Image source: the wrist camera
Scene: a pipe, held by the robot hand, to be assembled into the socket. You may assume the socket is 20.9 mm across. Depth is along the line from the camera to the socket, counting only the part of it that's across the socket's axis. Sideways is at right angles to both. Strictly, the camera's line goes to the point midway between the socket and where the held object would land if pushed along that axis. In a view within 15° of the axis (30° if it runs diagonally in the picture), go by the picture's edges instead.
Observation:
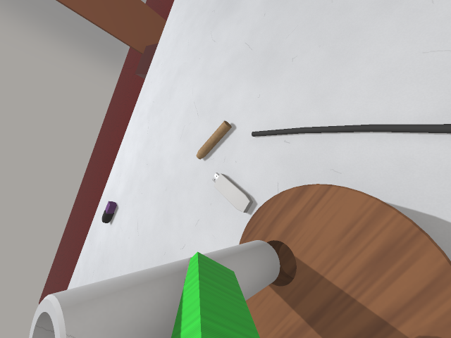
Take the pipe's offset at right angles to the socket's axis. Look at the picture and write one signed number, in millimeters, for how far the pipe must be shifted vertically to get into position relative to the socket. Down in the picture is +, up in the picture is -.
+1.6 mm
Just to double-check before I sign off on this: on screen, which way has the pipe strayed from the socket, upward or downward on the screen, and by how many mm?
Upward, 1.6 mm
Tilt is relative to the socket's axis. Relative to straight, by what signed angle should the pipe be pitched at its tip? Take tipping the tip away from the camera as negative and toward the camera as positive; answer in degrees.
+5°
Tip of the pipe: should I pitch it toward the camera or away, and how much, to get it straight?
Toward, 5°
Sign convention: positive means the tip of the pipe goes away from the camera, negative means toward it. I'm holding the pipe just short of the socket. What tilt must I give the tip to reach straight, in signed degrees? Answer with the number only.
-5
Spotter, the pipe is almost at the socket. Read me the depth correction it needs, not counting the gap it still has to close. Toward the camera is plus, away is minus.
+4.5 mm
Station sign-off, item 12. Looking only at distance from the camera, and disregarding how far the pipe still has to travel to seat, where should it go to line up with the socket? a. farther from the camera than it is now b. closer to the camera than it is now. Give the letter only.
b
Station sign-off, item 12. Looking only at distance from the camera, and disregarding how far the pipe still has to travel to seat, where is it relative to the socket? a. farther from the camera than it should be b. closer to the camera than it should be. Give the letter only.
a
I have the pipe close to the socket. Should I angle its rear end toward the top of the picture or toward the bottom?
Top
